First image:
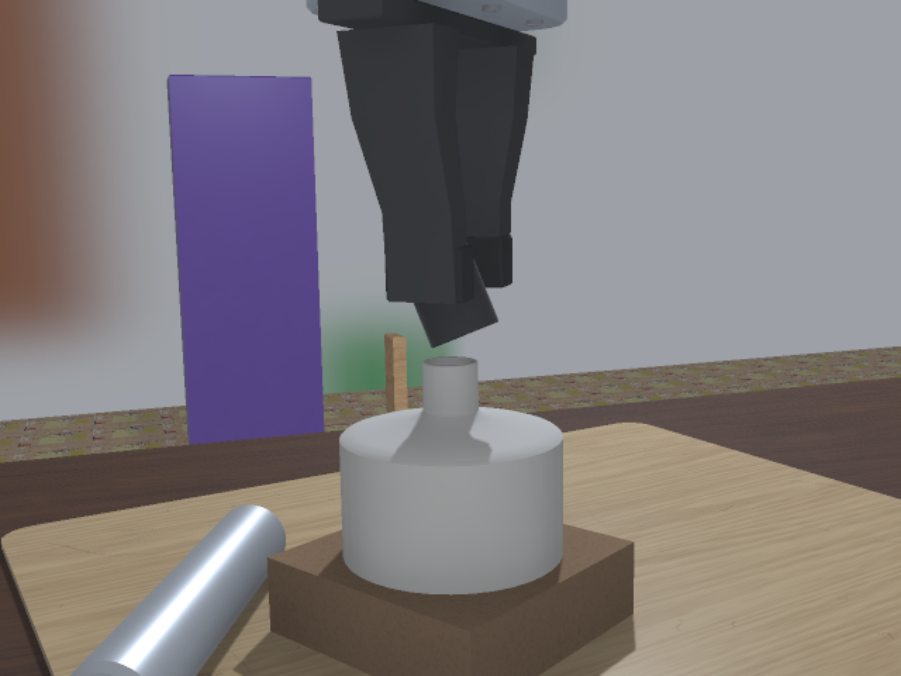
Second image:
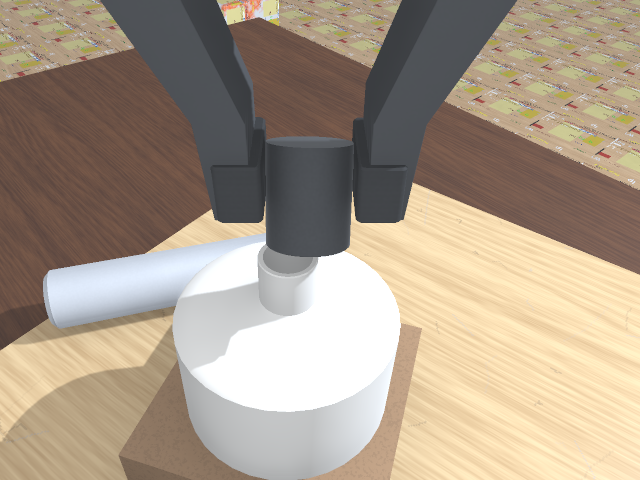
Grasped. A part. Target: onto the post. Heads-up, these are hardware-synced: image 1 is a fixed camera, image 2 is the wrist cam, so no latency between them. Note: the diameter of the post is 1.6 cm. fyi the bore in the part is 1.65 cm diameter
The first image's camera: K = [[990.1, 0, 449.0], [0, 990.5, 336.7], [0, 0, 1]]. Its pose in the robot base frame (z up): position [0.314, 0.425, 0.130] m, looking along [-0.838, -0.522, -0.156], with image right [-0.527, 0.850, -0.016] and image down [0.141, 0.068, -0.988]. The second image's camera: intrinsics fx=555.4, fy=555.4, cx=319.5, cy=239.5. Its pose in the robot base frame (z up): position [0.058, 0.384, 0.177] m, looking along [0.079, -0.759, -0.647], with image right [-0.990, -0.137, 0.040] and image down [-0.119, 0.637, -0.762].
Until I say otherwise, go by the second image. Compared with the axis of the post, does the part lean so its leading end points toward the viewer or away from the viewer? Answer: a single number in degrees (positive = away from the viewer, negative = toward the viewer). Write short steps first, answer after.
If it were straight, the part would be seen about 49° from end-on
It's seen about 72° from end-on
Its top leans 72 - 49 = 23° away from the viewer, so its leading end points toward the viewer
Final answer: -23
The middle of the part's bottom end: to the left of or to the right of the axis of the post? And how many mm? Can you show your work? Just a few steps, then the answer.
Leading end at (307, 243), post at (287, 256)
Gap along the axis ≈ 6.9 mm
Pushed straight on, it lands at (307, 264)
Its miss has a component of 19.4 px to the right
Scale that way ≈ 3.85 px/mm
Offset = 19.4 / 3.85 = 5.0 mm
Final answer: right, 5.0 mm
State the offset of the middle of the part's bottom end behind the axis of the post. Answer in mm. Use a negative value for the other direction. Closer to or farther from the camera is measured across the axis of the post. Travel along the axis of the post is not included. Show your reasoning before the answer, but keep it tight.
The second image: leading end at (307, 243), post at (287, 256)
The first image: leading end at (465, 335), post at (450, 361)
Let g be the gap along the axis, d the offset away from the second image's camera, and s the offset to the right in the second image
s ≈ 5.0 mm
In the second image it looks 3.2 mm out along the axis: 0.74 g + 0.67 d - 0.02 s = 3.2
In the first image it looks 4.6 mm across the axis (right is positive): -0.92 d + 0.39 s = 4.6
Solving: g = 7.1 mm, d = -2.9 mm
Final answer: -2.9
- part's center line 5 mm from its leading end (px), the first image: (458, 319)
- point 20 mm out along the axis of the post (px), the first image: (448, 291)
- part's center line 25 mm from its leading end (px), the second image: (310, 143)
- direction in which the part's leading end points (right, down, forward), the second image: [-0.03, 0.95, 0.30]
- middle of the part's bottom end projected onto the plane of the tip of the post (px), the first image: (465, 358)
